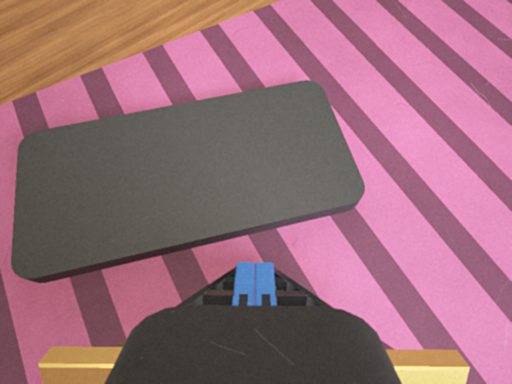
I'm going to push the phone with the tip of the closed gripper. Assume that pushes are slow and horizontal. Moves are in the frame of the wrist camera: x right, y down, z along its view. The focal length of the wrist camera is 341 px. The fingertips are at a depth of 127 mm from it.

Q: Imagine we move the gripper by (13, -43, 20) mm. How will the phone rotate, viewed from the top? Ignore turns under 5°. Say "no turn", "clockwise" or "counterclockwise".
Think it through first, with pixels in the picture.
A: The push goes from (254, 273) to (285, 163).
In the picture, it goes mostly up.
The center of mass is at (188, 170).
The push's line passes right of the center of mass.
Pushing up, right of the center of mass, turns it counterclockwise.
Answer: counterclockwise
